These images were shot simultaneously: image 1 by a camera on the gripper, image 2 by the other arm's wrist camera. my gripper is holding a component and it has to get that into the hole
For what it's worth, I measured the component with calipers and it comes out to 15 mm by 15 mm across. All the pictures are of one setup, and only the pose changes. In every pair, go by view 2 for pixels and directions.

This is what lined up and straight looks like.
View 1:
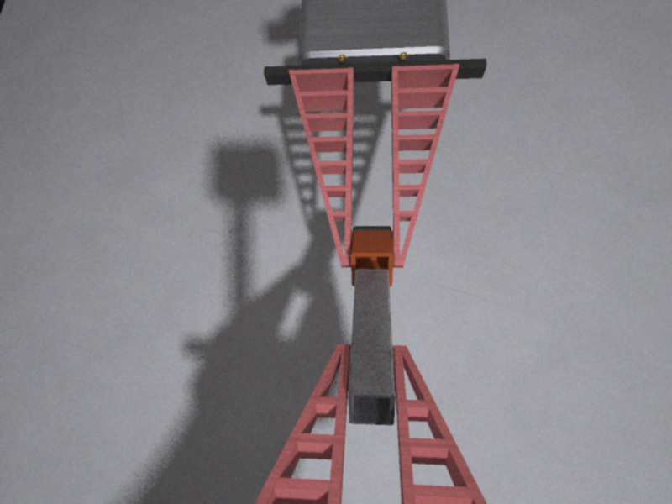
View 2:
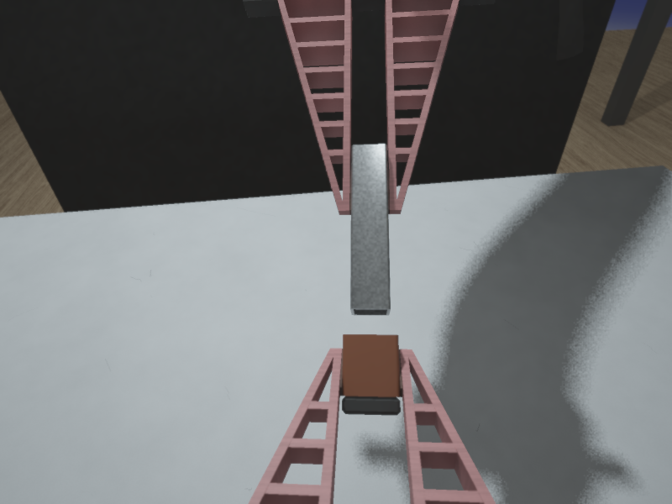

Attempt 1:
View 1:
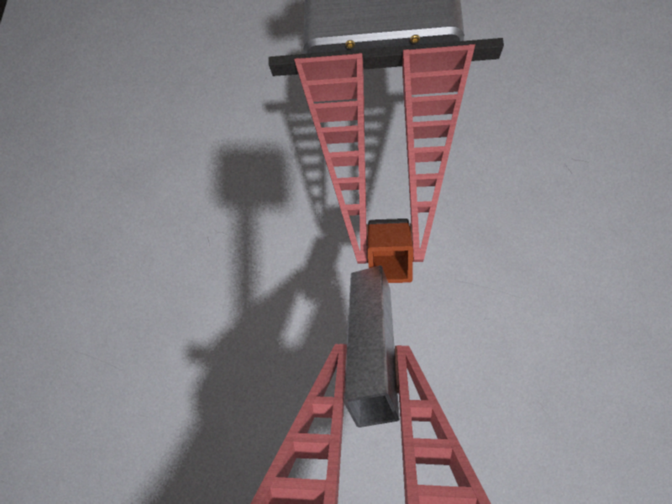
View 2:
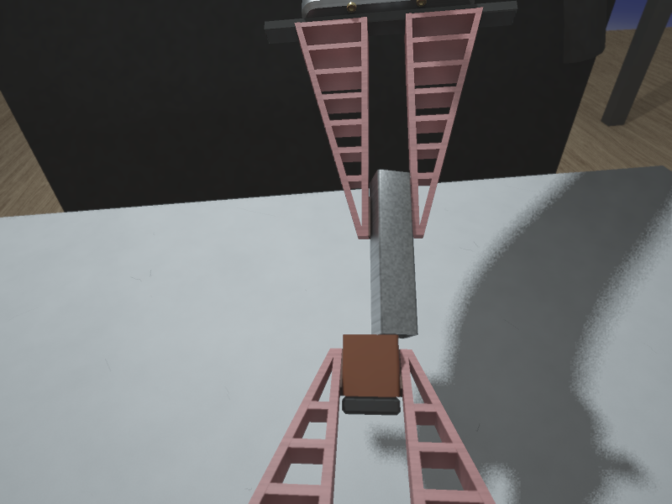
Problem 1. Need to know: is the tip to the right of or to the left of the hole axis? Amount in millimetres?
9 mm right
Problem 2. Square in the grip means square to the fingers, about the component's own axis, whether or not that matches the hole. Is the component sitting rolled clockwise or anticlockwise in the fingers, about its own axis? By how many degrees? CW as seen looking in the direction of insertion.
18° anticlockwise
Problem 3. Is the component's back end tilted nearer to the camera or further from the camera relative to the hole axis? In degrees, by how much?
0°
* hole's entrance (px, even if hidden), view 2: [370, 337]
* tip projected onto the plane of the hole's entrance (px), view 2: [394, 339]

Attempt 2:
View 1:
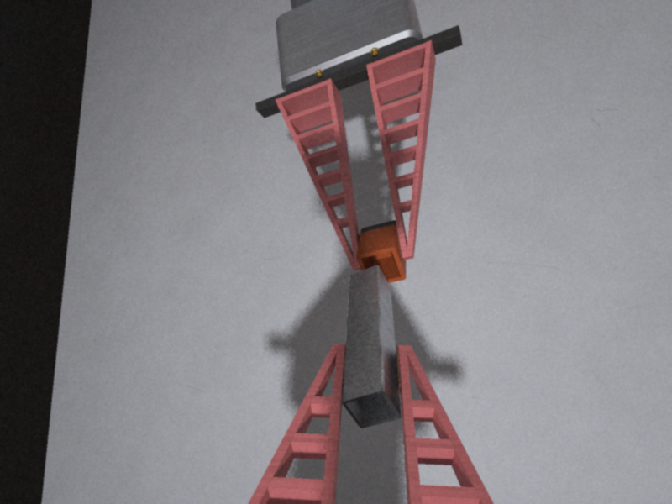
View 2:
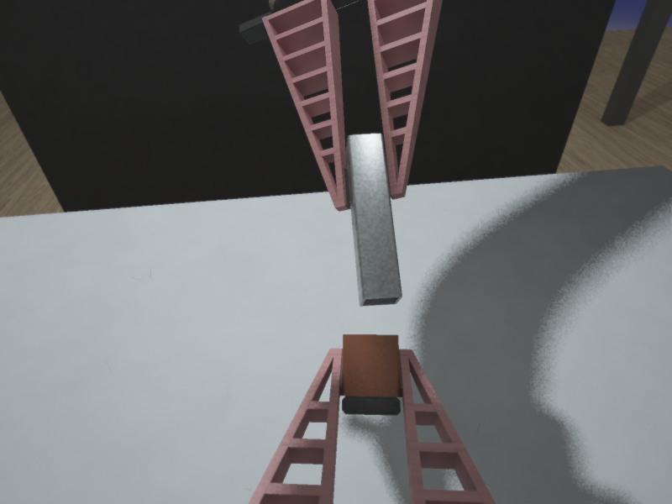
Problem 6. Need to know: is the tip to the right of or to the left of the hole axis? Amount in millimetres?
4 mm right
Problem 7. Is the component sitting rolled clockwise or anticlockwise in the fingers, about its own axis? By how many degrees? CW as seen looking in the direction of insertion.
25° anticlockwise
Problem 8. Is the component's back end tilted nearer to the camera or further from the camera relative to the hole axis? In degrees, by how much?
0°
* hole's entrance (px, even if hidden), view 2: [370, 337]
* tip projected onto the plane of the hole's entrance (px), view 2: [380, 336]

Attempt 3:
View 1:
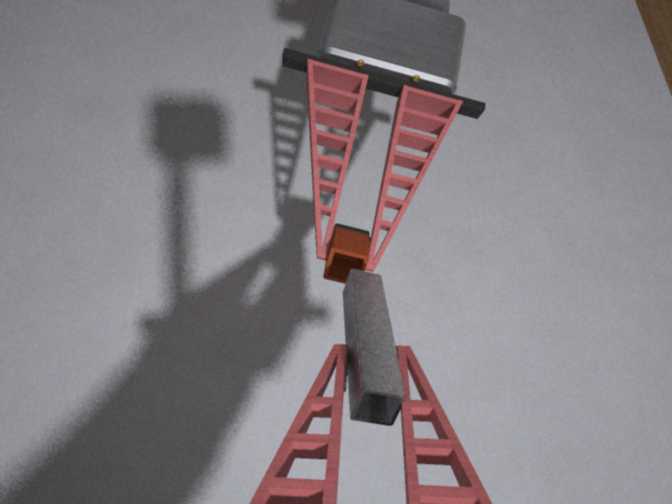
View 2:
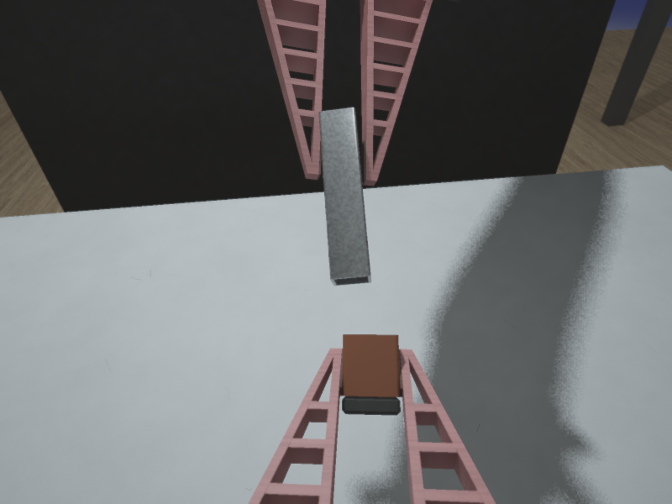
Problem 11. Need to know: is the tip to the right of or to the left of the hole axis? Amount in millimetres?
7 mm left
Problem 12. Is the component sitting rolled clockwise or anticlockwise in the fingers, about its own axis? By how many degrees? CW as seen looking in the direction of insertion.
17° clockwise
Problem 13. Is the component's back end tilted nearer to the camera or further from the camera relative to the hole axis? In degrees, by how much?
3° nearer
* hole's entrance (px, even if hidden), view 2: [370, 337]
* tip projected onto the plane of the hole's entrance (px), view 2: [351, 335]
